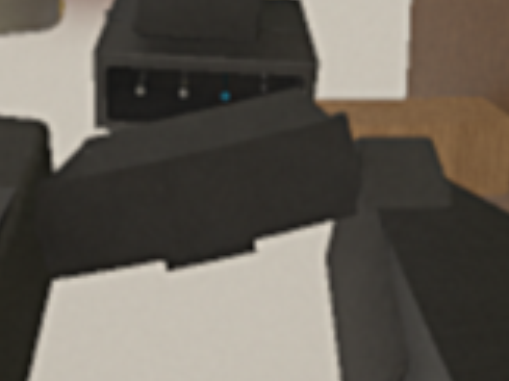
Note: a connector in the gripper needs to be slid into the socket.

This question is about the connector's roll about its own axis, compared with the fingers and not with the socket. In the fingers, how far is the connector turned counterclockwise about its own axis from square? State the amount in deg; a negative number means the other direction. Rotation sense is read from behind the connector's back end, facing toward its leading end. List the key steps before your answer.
Across its leading end, its midline runs from [92, 170] to [310, 119]
Square in the fingers, that would run from [88, 139] to [312, 151]
So it's rolled about 17° counterclockwise
=> 17

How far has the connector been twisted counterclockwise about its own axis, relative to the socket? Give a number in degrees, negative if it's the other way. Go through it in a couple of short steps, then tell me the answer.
Across its leading end, its midline runs from [92, 170] to [310, 119]
Matched to the socket, that would run from [88, 138] to [312, 151]
So it's rolled about 17° counterclockwise
=> 17

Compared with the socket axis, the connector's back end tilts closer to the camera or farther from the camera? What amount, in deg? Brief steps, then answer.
Leading end at [200, 146]
20 mm back along its center line: [197, 189]
If it were straight, that would be at [194, 256]
The difference has a component of 58.6 px closer to the camera
At about 8.12 px/mm, that's 58.6 / 8.12 = 7.2 mm
Its back end leans asin(7.2 / 20) = 21° that way, so its leading end points farther from the camera
=> 21° closer

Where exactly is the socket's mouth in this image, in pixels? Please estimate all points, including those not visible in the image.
[204, 99]

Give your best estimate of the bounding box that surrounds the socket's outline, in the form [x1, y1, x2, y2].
[105, 64, 306, 131]

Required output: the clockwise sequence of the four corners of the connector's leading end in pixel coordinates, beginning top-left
[83, 137], [302, 85], [317, 152], [101, 202]

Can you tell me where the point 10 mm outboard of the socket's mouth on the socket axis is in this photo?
[202, 137]

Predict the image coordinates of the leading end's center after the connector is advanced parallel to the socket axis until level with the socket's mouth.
[203, 91]

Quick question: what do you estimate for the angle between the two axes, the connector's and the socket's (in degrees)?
21
